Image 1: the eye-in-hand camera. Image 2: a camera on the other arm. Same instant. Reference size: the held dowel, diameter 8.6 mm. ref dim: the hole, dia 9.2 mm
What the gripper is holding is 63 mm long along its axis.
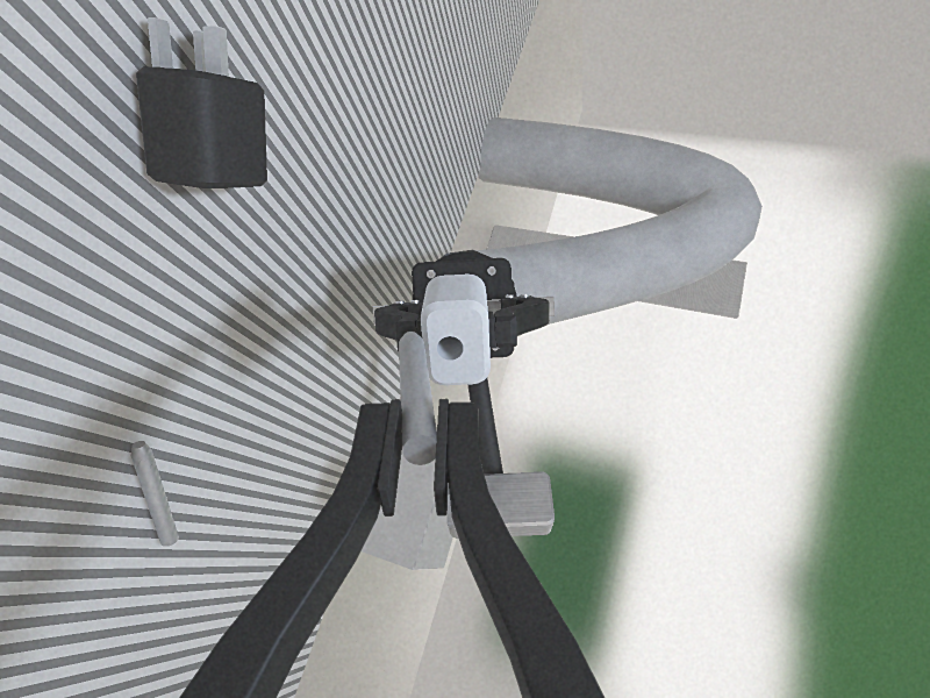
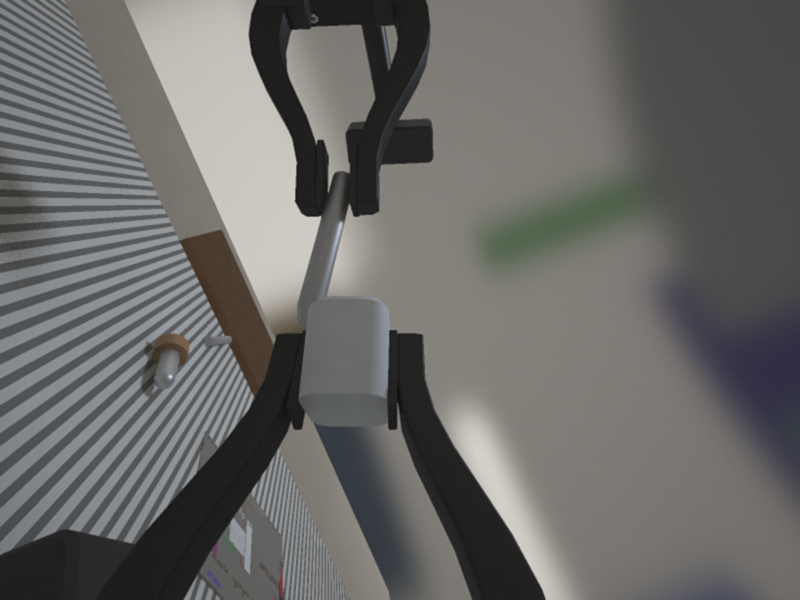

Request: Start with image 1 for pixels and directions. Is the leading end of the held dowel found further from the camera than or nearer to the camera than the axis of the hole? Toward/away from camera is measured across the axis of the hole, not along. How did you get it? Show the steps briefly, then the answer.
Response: Image 1: tip at (410, 338), hole at (450, 348)
Image 2: tip at (306, 323), hole at (345, 318)
Let g be the gap along the axis, d the offset away from image 1's camera, and s the offset to the right in image 1
s ≈ -13.8 mm
In image 1 it looks -2.4 mm out along the axis: 0.44 g + 0.89 d + 0.08 s = -2.4
In image 2 it looks -2.4 mm out along the axis: 0.89 g + 0.43 d + 0.15 s = -2.4
Solving: g = 0.4 mm, d = -1.7 mm
=> nearer
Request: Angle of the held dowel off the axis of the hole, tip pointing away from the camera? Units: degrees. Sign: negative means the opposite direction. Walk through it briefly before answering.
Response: If it were straight, the held dowel would be seen about 26° from end-on
It's seen about 25° from end-on
Its tail end leans 26 - 25 = 1° nearer to the camera, so its tip points further from the camera
=> +1
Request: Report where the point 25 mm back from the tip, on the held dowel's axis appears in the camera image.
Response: (414, 373)
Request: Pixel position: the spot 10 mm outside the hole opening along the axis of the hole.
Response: (449, 361)
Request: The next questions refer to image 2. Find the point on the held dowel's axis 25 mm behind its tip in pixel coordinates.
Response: (322, 259)
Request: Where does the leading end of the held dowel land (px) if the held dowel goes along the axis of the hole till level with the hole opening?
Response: (305, 325)
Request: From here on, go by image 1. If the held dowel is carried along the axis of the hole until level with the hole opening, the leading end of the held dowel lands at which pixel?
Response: (411, 338)
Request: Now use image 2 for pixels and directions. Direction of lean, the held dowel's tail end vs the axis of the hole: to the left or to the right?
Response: right
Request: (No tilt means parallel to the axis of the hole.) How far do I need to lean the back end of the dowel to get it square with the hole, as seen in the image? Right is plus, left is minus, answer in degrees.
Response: -7°
